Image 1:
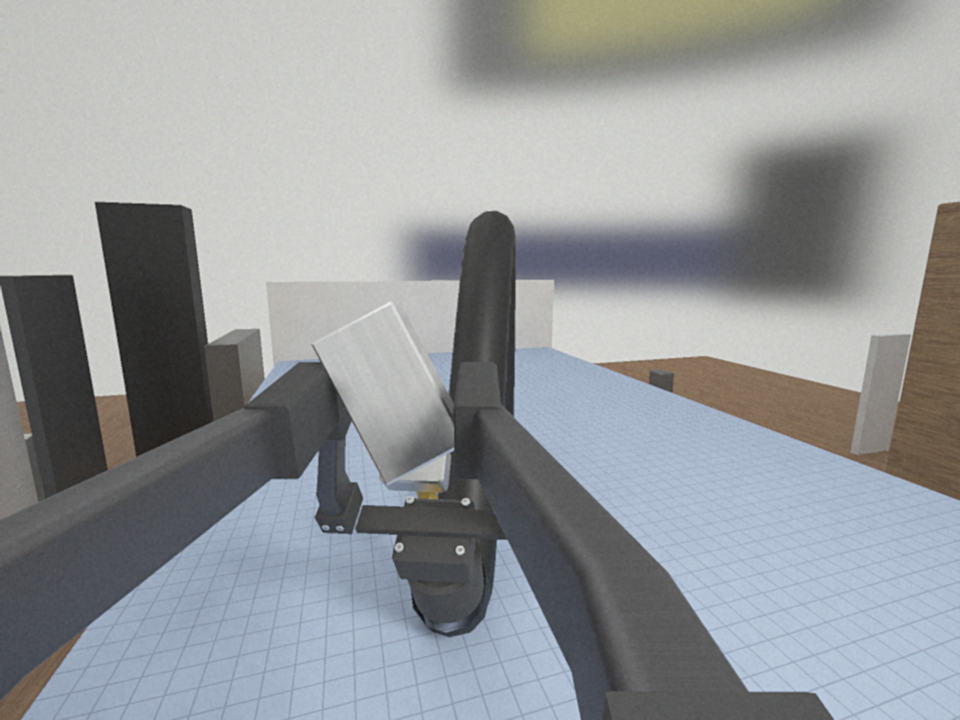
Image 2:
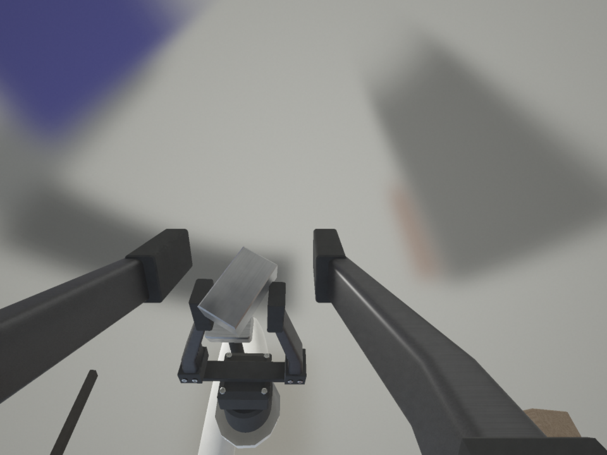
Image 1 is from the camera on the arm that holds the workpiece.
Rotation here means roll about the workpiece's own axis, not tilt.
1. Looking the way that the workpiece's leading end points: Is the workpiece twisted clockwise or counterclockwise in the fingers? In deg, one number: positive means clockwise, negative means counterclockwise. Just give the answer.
-28
